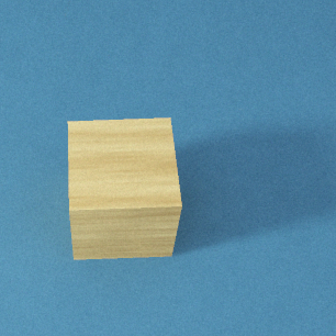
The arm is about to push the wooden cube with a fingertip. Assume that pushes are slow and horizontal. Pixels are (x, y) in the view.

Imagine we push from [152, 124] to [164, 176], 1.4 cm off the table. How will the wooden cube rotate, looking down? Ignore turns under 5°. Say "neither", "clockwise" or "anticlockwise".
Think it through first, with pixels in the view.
In the view, it goes mostly down.
The center of mass is at [120, 190]. Projected to the push's height, it's at [120, 202].
The push's line passes right of the center of mass.
Pushing down, right of the center of mass, turns it clockwise.
Answer: clockwise
